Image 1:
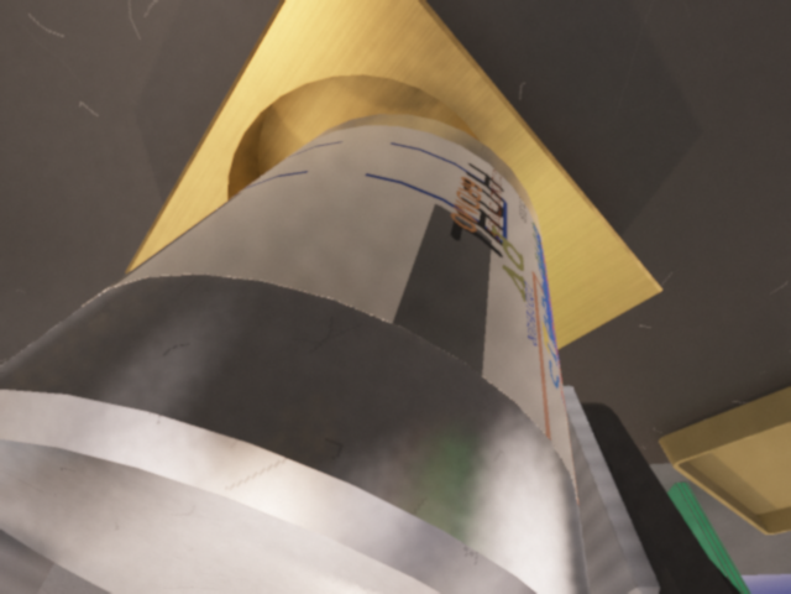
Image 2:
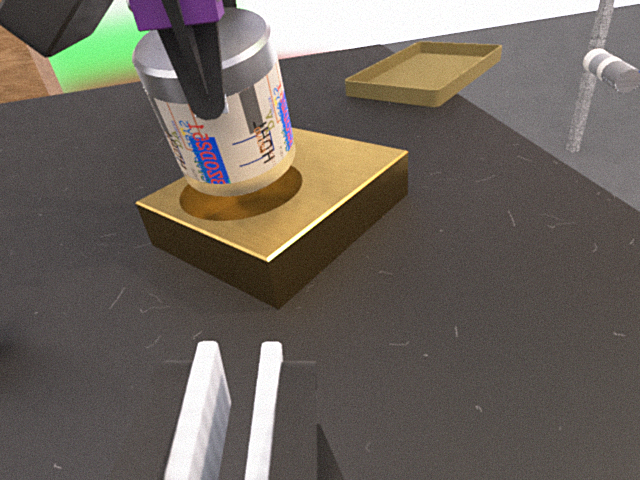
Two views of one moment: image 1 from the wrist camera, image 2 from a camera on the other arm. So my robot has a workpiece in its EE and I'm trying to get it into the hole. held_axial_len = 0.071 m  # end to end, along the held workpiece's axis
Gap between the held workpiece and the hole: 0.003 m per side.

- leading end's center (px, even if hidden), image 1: (399, 255)
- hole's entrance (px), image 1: (363, 225)
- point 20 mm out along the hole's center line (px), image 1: (358, 268)
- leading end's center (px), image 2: (240, 159)
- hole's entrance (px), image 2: (241, 187)
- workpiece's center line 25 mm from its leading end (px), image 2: (228, 122)
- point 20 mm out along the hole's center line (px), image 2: (233, 154)
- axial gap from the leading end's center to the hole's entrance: 12.6 mm
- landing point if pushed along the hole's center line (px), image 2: (244, 179)
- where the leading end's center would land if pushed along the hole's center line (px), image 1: (399, 229)
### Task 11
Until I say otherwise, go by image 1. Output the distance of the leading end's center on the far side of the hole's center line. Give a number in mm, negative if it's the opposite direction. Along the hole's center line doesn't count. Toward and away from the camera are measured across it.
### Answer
0.7
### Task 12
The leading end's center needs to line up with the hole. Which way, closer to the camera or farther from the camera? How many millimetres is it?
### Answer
closer, 0.7 mm
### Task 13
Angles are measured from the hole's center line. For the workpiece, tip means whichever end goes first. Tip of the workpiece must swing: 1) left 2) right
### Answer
1
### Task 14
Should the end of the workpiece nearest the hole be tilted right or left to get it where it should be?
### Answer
left
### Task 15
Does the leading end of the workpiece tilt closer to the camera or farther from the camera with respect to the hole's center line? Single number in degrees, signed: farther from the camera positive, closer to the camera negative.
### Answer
1
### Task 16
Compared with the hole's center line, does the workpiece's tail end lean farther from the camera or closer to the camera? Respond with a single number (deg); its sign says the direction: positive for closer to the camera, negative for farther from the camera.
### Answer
1
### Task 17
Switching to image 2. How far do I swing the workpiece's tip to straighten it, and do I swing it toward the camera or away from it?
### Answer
13°, toward the camera
